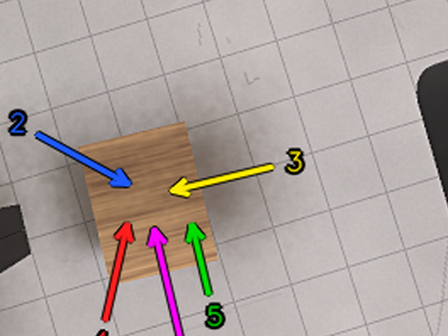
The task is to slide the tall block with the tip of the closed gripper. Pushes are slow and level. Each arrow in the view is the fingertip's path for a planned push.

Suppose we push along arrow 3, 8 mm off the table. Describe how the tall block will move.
It slides along with almost no turn.
